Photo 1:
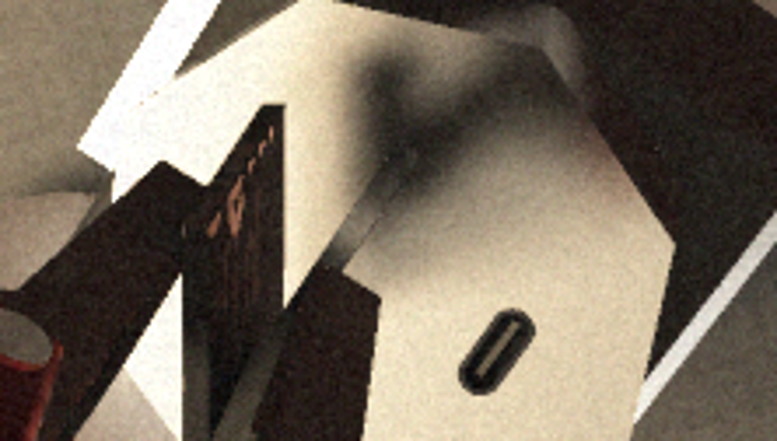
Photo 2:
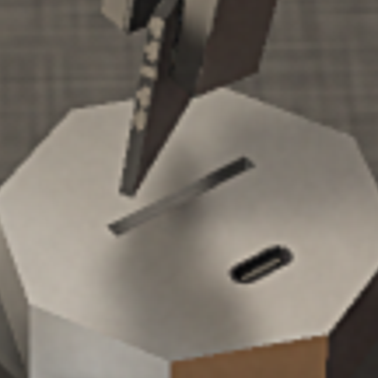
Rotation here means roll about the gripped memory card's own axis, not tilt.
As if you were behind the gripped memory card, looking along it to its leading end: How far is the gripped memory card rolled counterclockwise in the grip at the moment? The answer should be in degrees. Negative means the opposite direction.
32

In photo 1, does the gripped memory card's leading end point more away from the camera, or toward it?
Away

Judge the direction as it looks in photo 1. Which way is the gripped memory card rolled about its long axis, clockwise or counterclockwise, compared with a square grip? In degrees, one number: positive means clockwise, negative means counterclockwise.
-32
